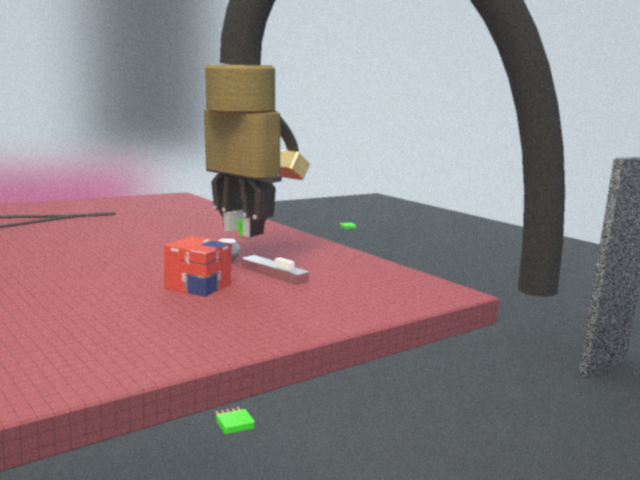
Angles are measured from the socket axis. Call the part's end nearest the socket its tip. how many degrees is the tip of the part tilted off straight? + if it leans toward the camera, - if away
+10°
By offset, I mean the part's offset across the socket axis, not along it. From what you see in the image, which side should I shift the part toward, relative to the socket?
The right
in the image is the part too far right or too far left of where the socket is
too far left
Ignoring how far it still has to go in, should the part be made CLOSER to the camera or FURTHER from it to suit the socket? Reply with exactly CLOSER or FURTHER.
CLOSER
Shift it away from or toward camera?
Toward
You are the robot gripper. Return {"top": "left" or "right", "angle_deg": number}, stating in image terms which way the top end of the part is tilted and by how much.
{"top": "left", "angle_deg": 12}
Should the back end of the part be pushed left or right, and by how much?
Right, 12°
